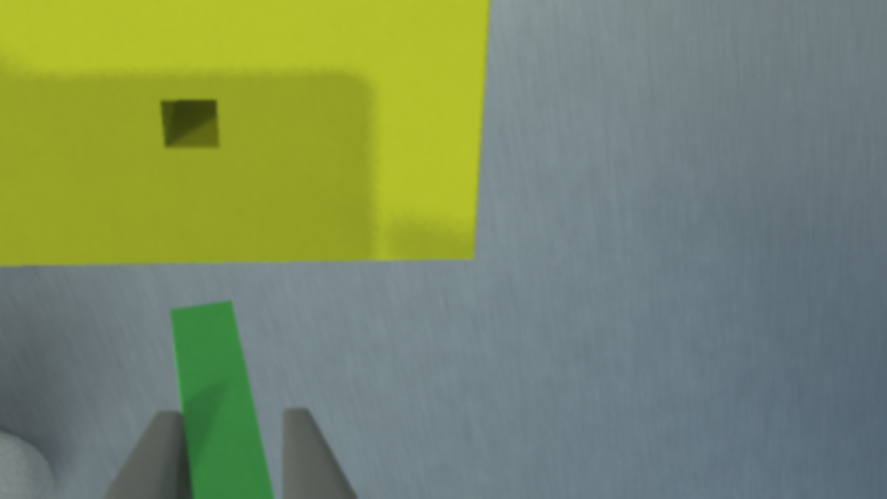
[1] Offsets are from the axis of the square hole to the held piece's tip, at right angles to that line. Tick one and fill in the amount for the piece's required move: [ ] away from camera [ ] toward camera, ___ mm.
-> Toward camera, 7 mm

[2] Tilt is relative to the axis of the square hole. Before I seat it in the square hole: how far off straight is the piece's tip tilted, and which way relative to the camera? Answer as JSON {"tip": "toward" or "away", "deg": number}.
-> {"tip": "away", "deg": 3.5}

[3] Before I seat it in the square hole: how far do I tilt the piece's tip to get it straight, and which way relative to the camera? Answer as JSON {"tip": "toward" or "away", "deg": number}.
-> {"tip": "toward", "deg": 3.5}

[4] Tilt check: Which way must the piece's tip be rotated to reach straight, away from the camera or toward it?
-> The tip must be rotated 3.5° toward the camera.

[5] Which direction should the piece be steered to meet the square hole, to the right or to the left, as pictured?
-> It should be steered to the left.

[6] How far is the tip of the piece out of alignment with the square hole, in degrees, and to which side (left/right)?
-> 11.5 degrees, left

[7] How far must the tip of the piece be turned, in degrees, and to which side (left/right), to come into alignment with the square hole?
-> 11.5 degrees, right
